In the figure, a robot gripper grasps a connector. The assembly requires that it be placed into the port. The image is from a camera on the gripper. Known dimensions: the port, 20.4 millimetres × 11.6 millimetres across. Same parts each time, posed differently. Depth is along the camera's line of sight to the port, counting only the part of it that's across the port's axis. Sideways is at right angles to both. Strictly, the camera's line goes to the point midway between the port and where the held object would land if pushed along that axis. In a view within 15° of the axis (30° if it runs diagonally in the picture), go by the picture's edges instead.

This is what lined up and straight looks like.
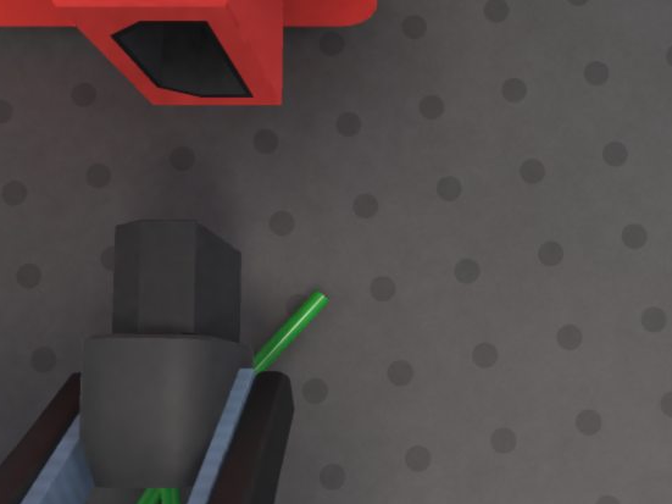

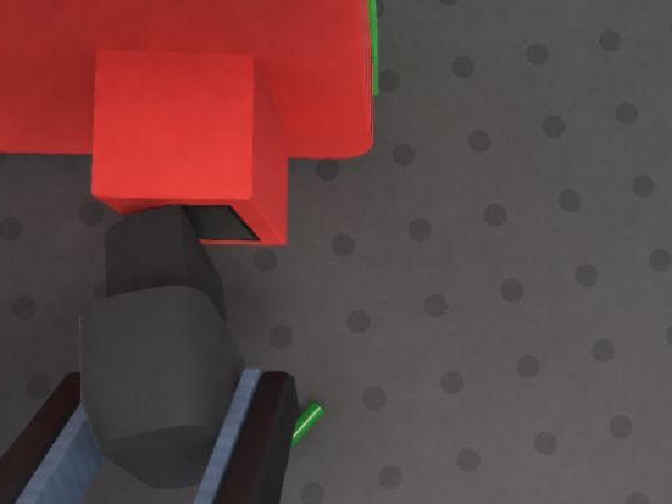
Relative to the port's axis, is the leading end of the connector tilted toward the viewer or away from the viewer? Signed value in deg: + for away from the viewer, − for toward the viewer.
24
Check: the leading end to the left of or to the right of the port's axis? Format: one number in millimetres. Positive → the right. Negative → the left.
-5.2
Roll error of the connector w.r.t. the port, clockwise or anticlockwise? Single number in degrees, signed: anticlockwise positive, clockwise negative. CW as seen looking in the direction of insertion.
1
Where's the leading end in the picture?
(164, 251)
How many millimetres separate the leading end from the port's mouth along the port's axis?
4.8 mm

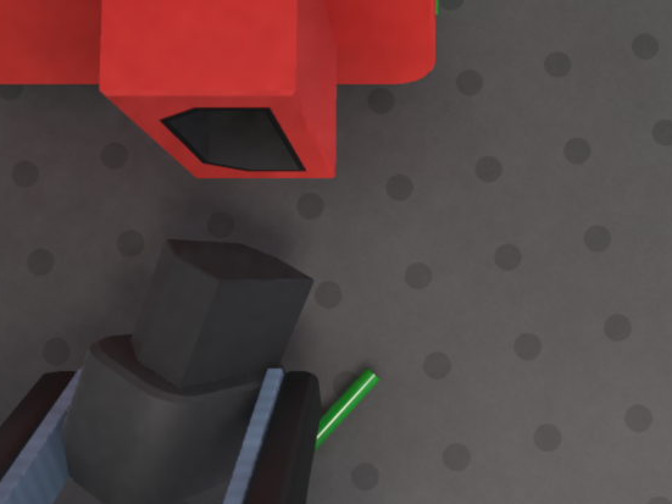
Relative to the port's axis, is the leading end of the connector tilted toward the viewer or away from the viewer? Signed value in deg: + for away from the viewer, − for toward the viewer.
-26
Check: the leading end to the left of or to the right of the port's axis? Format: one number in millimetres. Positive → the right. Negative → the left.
0.4
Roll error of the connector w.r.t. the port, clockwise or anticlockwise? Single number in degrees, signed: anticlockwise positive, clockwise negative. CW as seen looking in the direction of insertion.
20
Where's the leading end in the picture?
(238, 259)
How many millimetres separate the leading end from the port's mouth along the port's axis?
14.2 mm

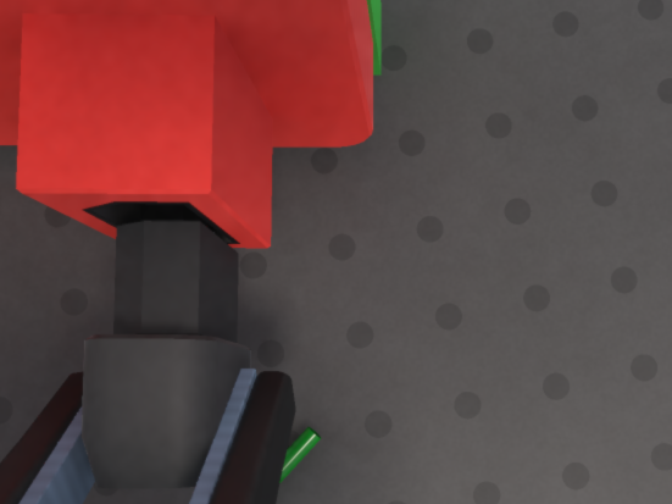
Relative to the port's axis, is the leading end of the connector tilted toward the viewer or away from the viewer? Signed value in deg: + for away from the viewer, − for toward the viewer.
0
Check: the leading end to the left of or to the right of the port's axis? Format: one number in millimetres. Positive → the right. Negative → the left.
1.9
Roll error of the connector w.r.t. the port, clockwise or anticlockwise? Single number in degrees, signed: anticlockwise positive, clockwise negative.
-2
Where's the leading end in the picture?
(179, 237)
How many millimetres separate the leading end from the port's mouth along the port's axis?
0.2 mm
